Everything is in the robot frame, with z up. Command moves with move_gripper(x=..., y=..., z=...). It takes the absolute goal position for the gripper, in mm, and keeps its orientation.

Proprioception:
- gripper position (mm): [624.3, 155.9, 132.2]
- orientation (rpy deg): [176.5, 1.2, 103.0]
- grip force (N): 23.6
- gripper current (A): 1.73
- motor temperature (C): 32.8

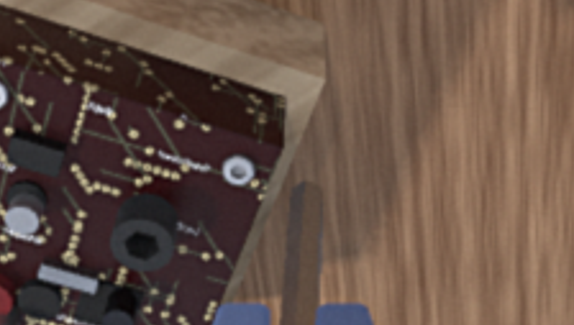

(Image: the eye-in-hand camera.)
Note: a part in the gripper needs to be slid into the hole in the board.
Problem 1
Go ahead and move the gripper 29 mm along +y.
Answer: move_gripper(x=624.3, y=184.9, z=132.2)
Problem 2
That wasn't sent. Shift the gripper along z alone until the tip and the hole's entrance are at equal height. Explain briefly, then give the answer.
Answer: Now at [624.3, 155.9, 132.2]
Move by [0.0, 0.0, -0.2]
x: 624.3 + 0.0 = 624.3
y: 155.9 + 0.0 = 155.9
z: 132.2 - 0.2 = 132.0
Answer: move_gripper(x=624.3, y=155.9, z=132.0)
